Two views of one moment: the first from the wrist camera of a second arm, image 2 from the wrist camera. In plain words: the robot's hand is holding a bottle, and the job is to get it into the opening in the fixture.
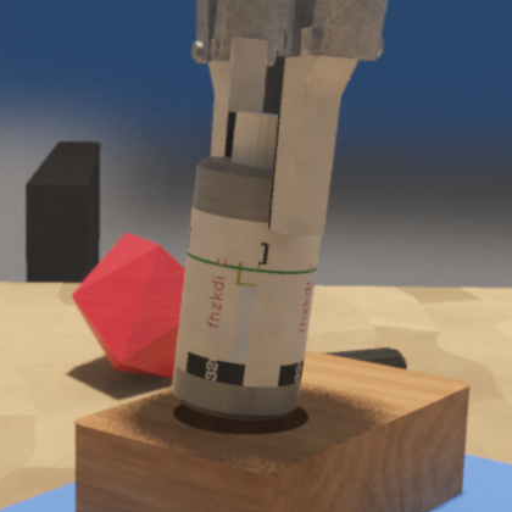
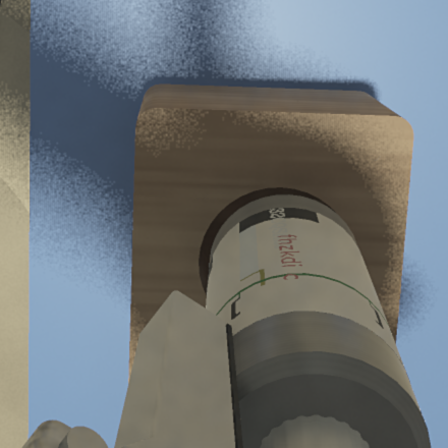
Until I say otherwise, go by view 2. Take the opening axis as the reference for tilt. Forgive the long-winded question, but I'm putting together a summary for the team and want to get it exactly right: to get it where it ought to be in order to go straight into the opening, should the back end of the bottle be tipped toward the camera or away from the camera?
Toward
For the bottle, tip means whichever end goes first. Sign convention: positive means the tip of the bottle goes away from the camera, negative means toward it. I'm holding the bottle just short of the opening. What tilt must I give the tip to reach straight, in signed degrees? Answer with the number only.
2
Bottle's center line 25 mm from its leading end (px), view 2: (293, 323)
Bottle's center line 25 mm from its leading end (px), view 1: (245, 307)
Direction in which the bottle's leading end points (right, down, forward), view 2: [0.05, -0.20, 0.98]
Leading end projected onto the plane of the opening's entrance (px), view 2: (282, 255)
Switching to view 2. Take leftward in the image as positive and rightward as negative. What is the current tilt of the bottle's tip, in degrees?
-5°
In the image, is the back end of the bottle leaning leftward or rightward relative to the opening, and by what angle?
Leftward, 5°
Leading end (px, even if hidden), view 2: (283, 261)
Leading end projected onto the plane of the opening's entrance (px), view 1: (233, 414)
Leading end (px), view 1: (233, 403)
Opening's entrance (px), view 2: (276, 262)
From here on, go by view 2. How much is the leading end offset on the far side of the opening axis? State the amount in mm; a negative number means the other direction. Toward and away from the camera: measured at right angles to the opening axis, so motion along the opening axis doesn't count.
-1.1
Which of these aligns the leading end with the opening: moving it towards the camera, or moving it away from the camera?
Away
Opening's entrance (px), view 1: (240, 414)
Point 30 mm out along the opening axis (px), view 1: (244, 298)
